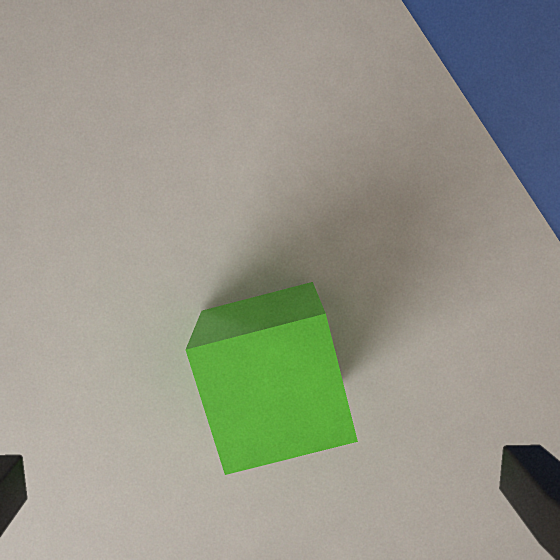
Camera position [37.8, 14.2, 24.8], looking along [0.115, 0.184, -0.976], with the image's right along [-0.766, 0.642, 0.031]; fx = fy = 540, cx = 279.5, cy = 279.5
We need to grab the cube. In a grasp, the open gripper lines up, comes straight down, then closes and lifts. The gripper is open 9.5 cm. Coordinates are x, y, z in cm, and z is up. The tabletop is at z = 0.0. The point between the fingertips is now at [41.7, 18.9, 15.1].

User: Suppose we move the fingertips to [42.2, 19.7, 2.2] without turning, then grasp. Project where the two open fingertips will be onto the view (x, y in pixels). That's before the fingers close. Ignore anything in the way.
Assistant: [159, 327] and [377, 325]

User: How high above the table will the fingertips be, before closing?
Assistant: 2.2 cm

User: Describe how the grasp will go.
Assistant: It's held firmly, and lifts cleanly.
